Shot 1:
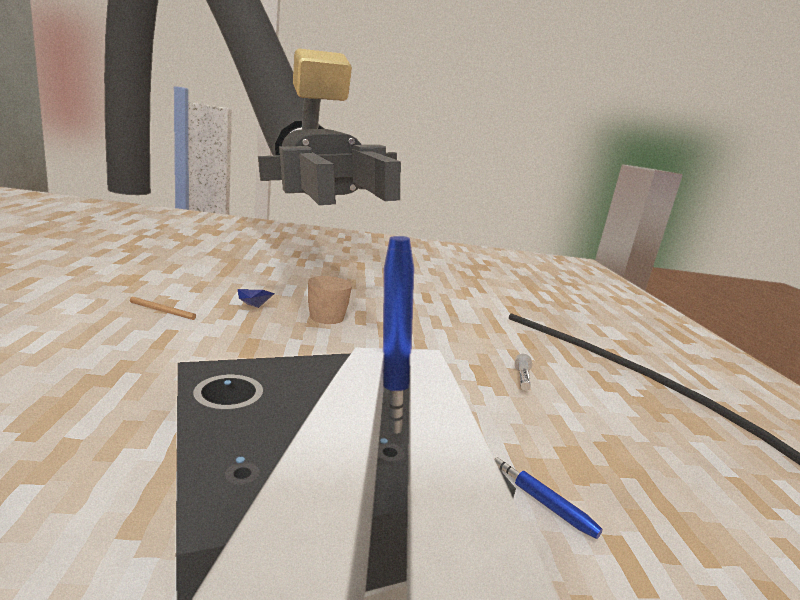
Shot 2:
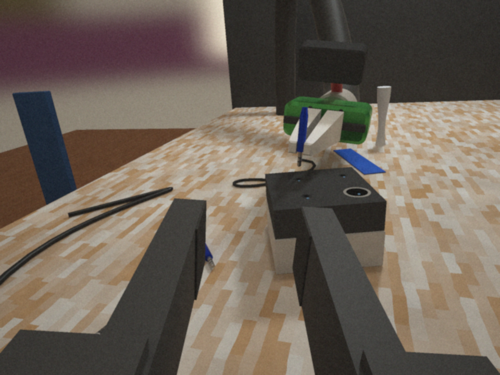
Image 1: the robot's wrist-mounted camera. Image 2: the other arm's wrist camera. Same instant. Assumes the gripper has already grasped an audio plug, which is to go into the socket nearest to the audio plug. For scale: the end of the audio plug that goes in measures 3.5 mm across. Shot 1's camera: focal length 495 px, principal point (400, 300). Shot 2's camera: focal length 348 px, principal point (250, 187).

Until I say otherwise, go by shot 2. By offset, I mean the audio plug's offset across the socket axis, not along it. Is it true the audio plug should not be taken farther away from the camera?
Yes
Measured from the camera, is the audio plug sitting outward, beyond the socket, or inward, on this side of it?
Outward
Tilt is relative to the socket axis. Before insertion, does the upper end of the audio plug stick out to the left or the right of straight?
right
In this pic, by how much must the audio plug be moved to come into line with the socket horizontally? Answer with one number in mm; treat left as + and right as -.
+1.0 mm
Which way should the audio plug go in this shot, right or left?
It should go left.
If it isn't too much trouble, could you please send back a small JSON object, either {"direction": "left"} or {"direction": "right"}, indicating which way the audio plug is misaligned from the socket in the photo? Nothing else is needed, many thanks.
{"direction": "right"}
